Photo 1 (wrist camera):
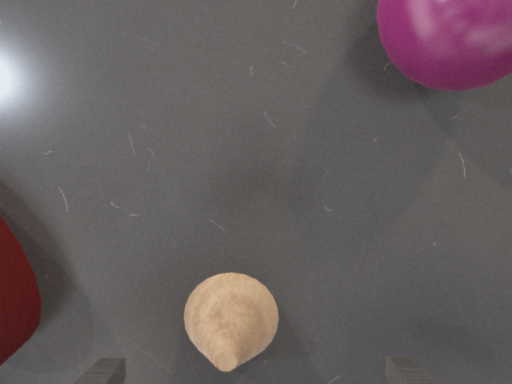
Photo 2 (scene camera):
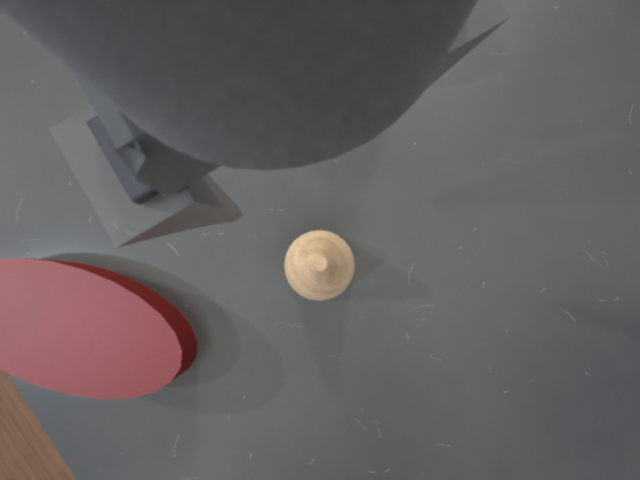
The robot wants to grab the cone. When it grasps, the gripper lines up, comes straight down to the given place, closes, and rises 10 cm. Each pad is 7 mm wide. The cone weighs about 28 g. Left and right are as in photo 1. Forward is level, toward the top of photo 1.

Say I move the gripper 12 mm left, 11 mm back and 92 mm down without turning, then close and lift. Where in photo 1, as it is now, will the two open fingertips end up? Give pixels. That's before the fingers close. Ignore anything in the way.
[158, 285] and [304, 285]

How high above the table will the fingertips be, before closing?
31 mm

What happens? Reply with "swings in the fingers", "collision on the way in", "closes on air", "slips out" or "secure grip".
closes on air
